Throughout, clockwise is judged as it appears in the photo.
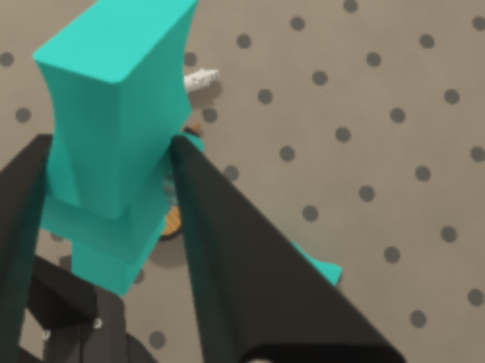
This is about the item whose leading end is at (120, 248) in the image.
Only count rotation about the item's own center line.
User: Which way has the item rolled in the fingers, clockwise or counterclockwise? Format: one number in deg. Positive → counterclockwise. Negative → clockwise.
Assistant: -28
